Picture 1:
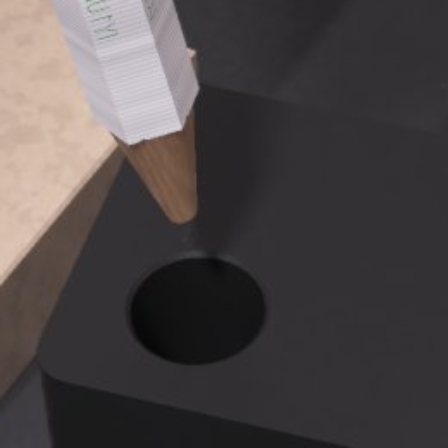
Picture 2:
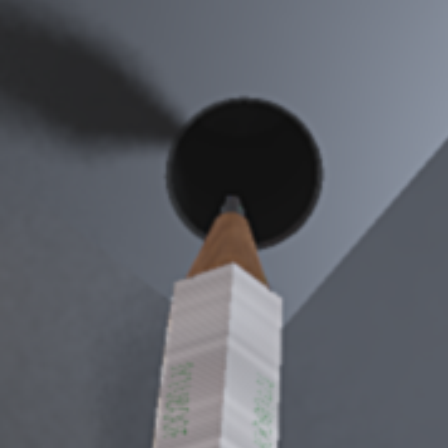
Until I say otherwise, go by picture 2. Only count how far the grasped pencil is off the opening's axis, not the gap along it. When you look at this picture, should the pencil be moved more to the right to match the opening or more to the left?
right

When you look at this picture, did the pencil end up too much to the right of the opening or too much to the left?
left

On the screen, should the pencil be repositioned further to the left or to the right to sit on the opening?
It should be repositioned further to the right.

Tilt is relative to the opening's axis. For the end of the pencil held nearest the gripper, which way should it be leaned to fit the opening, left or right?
right

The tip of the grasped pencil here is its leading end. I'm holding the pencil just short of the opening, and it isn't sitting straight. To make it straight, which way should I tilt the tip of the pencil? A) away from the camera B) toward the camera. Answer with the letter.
A
